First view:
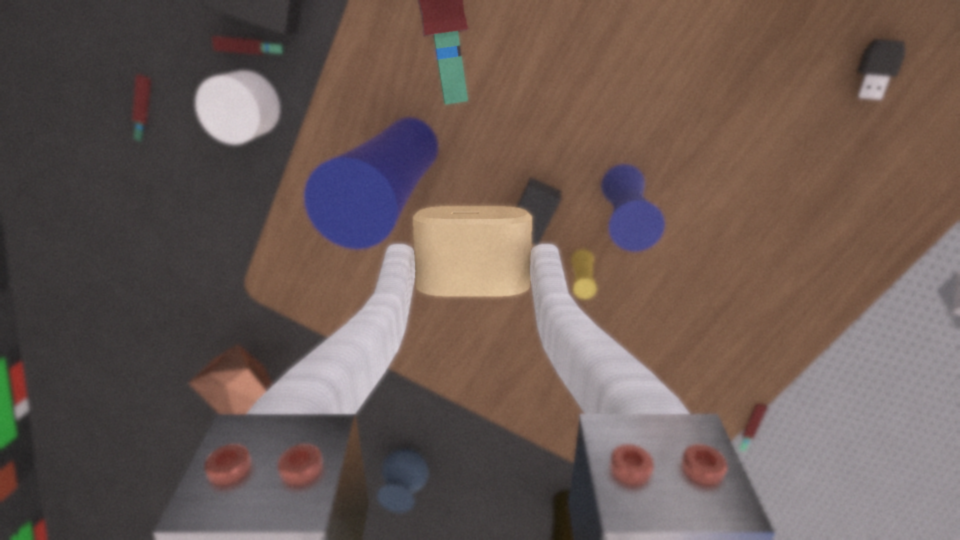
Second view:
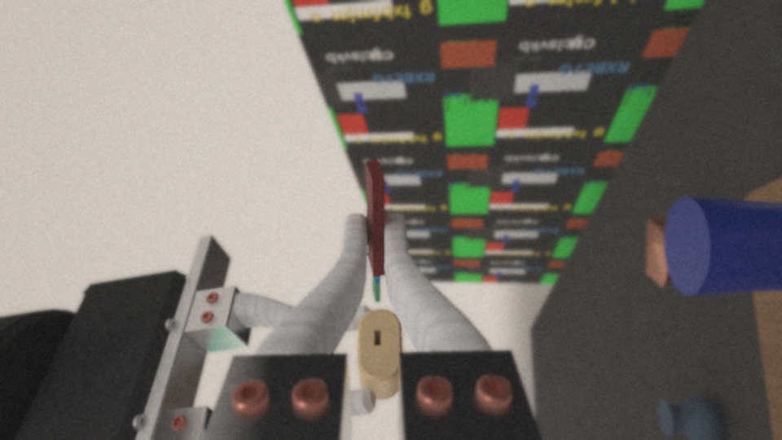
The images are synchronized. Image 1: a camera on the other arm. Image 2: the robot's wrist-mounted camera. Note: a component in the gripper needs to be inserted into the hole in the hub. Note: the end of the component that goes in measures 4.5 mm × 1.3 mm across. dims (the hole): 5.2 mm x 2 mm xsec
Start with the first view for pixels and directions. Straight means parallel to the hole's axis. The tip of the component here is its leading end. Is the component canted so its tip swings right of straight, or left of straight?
Right

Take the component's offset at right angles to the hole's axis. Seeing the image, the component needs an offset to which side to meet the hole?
The right

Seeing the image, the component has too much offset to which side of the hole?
The left
